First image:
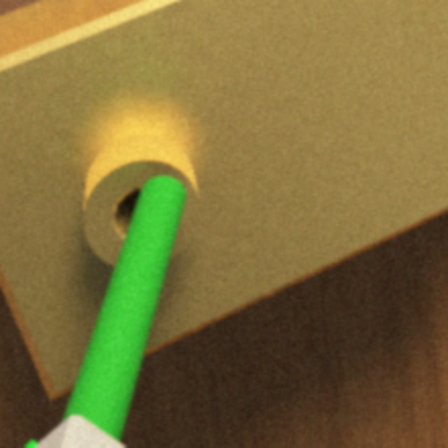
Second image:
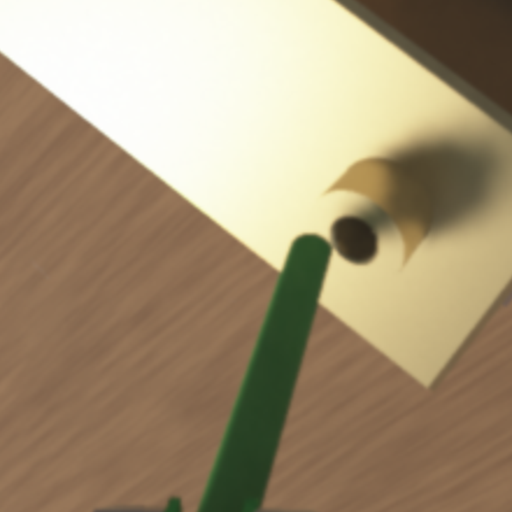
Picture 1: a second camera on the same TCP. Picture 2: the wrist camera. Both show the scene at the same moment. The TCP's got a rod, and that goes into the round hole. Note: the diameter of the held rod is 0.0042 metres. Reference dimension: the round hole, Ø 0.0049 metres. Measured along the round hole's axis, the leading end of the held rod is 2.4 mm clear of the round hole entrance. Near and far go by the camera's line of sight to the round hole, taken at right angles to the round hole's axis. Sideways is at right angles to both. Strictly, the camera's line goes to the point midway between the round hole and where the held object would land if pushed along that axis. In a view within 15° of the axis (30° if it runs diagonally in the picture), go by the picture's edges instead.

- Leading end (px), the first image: (163, 195)
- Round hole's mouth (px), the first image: (142, 215)
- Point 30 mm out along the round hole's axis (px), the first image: (153, 411)
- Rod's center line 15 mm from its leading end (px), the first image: (125, 318)
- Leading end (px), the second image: (310, 250)
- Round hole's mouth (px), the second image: (354, 240)
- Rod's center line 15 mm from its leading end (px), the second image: (273, 368)
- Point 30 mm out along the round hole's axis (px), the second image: (142, 488)
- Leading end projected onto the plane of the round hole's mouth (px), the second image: (323, 236)
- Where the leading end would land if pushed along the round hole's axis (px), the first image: (162, 184)
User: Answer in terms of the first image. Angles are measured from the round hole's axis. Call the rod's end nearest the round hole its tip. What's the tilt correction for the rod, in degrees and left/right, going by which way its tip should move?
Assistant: 15° left
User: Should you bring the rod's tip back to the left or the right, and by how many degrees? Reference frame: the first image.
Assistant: The left, 15°
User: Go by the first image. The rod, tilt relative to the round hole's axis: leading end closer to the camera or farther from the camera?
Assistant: Closer
